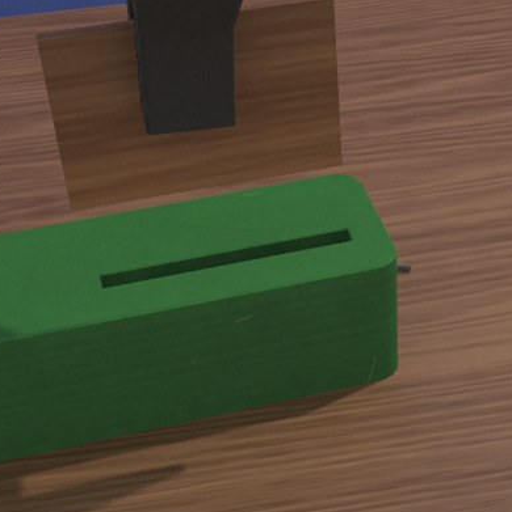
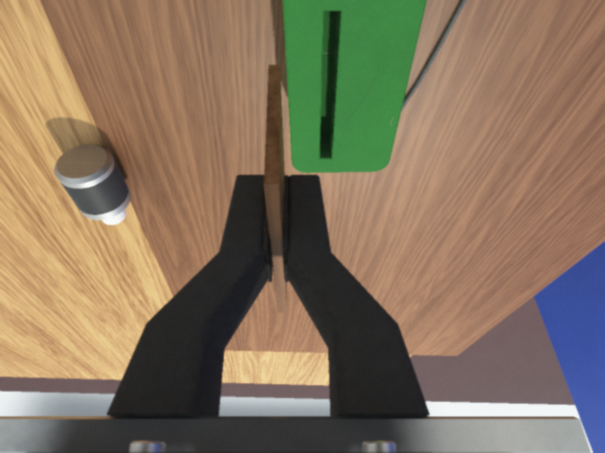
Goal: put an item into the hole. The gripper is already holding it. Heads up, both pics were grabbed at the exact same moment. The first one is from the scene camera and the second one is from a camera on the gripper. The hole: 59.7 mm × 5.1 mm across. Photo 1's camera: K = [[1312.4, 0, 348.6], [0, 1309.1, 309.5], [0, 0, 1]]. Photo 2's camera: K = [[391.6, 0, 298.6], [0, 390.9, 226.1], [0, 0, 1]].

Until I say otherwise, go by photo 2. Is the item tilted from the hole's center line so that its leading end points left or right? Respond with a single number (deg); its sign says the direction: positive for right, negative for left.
-1

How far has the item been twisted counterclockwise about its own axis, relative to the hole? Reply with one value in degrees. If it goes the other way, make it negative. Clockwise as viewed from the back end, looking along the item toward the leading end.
-1

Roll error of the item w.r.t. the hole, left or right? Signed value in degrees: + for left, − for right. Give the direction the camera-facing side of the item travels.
-1

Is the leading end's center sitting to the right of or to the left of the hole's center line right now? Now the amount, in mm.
Left, 16.2 mm

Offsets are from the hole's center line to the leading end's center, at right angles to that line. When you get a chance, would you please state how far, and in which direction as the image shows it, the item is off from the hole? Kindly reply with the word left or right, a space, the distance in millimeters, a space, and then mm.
left 16.2 mm

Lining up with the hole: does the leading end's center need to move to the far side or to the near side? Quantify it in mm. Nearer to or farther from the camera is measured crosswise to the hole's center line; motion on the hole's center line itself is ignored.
Far side, 4.6 mm
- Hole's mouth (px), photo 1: (227, 257)
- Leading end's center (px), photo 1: (208, 184)
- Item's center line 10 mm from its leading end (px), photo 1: (203, 143)
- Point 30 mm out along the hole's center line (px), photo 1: (215, 148)
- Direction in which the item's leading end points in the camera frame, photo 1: [0.04, 0.79, 0.61]
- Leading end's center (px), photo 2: (279, 152)
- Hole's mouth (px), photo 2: (328, 97)
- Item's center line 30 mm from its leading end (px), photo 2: (278, 235)
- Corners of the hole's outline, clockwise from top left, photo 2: (323, 11), (341, 11), (331, 158), (319, 158)
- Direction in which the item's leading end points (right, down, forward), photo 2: [-0.02, -0.81, 0.58]
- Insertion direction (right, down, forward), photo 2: [0.00, -0.81, 0.58]
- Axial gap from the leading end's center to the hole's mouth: 31.8 mm
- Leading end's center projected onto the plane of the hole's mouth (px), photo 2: (282, 87)
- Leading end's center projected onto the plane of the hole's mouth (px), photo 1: (222, 302)

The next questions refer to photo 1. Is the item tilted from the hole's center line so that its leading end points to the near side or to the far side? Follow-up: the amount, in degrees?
Near side, 1 degree
